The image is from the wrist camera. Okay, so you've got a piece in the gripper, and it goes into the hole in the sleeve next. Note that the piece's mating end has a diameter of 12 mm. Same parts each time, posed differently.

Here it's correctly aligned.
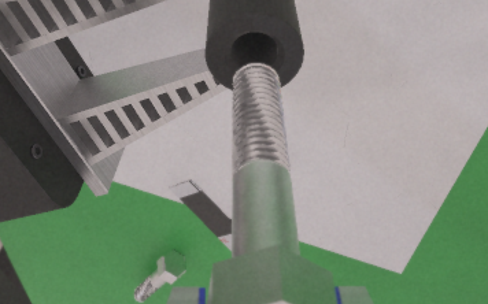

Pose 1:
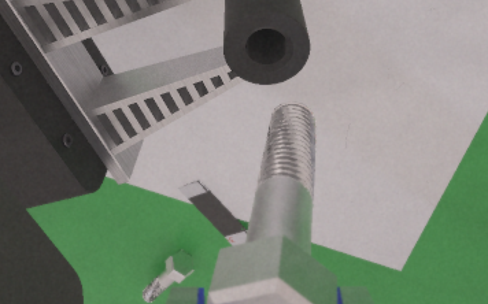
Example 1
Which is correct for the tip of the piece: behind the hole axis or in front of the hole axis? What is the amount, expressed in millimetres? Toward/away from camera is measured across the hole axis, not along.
3 mm behind

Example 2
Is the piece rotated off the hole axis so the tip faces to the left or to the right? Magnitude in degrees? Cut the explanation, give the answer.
8° right

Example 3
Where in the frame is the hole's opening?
(266, 49)

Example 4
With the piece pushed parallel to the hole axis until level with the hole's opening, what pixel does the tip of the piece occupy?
(283, 57)

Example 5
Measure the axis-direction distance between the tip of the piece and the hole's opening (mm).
30

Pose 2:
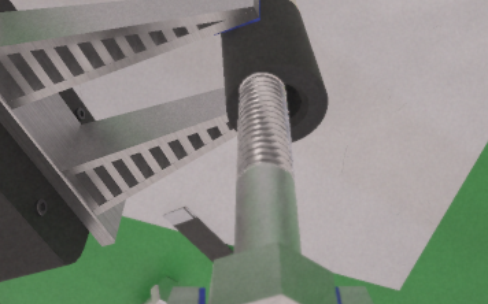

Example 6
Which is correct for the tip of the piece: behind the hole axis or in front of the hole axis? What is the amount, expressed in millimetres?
7 mm in front

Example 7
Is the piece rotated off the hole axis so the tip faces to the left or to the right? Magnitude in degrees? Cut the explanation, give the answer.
5° right

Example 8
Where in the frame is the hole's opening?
(277, 107)

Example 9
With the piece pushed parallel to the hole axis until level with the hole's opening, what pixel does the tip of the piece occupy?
(262, 89)

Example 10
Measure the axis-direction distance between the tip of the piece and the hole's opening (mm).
1

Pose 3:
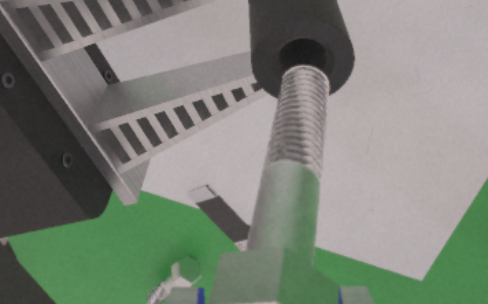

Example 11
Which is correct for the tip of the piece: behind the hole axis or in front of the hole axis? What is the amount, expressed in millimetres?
2 mm behind

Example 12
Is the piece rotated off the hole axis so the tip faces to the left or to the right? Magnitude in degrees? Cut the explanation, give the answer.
12° right

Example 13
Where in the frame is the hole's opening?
(303, 63)

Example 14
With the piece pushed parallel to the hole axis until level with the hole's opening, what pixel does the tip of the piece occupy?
(303, 68)

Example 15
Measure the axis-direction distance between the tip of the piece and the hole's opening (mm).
6
